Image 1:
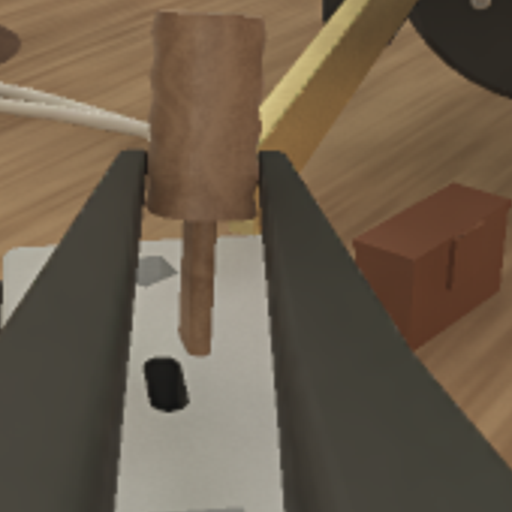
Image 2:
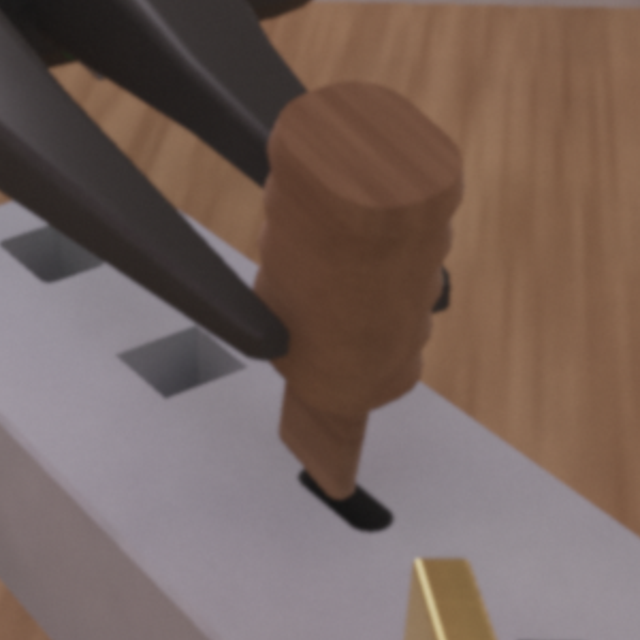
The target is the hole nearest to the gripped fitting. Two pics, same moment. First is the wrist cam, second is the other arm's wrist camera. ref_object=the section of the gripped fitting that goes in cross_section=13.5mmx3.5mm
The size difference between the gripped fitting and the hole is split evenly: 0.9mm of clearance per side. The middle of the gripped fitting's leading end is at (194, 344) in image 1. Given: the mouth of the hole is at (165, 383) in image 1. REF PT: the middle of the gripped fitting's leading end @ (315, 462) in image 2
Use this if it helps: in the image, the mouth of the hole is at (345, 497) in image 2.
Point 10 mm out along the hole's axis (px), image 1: (165, 325)
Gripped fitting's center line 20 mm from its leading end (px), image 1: (199, 213)
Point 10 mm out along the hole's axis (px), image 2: (347, 432)
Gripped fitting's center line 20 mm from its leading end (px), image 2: (334, 349)
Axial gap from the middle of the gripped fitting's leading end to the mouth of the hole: 6.8 mm
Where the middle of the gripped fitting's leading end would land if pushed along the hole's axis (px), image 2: (314, 506)
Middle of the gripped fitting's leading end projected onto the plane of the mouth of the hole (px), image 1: (193, 383)
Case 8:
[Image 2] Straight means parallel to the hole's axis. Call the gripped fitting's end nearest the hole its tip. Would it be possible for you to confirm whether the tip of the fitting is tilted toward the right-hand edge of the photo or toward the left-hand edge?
It is tilted toward the left-hand edge.
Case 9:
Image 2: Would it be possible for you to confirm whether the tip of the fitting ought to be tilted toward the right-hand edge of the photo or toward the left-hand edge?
It ought to be tilted toward the right-hand edge.
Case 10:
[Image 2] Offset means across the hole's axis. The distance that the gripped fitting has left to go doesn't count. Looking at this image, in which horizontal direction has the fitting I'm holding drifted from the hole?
To the left.
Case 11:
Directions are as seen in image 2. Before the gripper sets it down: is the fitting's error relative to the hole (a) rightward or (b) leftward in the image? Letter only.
b
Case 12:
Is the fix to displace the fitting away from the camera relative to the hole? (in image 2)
Yes
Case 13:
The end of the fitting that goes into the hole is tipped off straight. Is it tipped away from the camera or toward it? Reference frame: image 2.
away
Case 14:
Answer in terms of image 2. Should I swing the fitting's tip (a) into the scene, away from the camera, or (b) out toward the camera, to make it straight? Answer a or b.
b
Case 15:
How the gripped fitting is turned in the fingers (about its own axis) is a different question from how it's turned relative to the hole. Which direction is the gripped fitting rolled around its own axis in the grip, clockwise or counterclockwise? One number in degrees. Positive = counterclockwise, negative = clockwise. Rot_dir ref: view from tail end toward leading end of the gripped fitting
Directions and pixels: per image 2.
9
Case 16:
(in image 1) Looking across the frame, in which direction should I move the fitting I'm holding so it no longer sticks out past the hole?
To the left.
